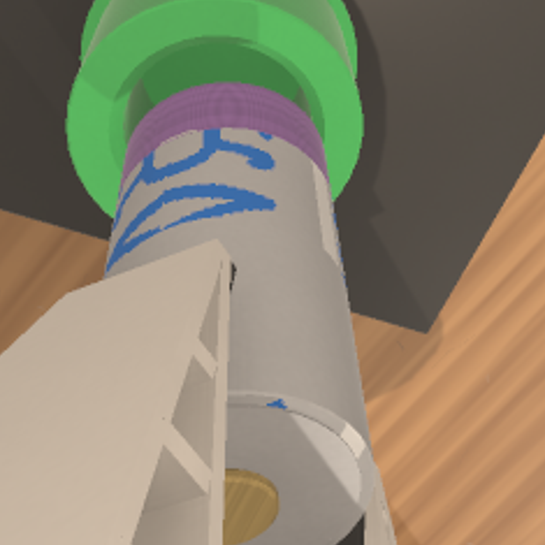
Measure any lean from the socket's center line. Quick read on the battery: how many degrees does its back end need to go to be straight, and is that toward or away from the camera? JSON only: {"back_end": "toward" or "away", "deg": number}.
{"back_end": "toward", "deg": 5.7}

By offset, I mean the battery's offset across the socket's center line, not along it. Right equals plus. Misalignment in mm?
1.3 mm

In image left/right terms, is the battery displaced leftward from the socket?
No
